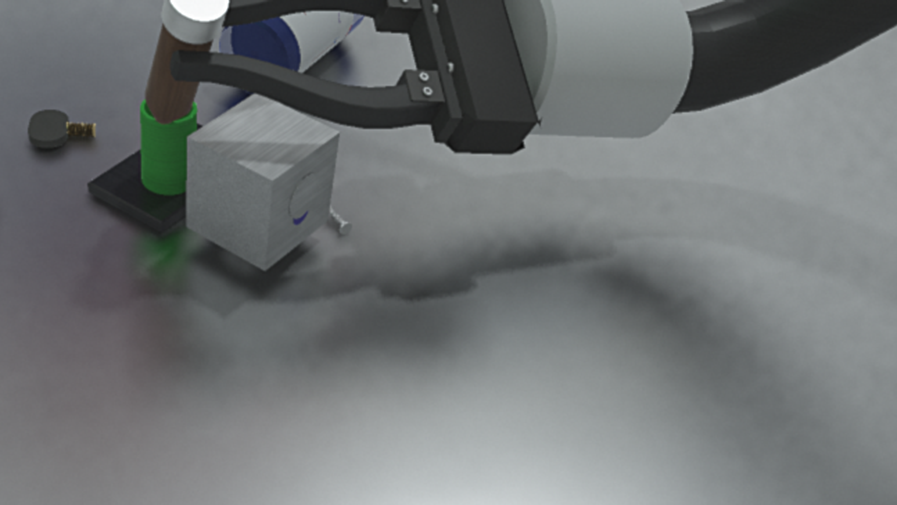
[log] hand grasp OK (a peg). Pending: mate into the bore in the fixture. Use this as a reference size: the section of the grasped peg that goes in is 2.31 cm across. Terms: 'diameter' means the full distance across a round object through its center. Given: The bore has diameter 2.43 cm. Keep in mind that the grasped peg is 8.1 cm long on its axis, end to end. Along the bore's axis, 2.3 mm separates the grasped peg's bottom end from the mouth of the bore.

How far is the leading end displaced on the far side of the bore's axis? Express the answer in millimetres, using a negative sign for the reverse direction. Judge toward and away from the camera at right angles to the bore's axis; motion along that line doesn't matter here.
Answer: -12.2
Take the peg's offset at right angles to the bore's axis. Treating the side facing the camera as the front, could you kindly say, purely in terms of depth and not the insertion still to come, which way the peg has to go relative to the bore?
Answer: Toward the back
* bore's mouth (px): (168, 107)
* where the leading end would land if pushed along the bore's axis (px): (163, 120)
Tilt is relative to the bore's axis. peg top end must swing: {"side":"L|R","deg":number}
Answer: {"side":"L","deg":10.6}
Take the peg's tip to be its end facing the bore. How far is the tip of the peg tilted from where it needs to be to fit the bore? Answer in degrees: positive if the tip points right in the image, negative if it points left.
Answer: -10.6°
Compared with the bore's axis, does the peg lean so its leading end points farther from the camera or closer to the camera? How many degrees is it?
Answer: 19.1 degrees farther
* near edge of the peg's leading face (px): (162, 124)
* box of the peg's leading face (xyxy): [154, 109, 172, 124]
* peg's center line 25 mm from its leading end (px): (173, 83)
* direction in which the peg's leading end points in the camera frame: [-0.24, 0.40, 0.89]
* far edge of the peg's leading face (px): (164, 109)
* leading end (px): (163, 116)
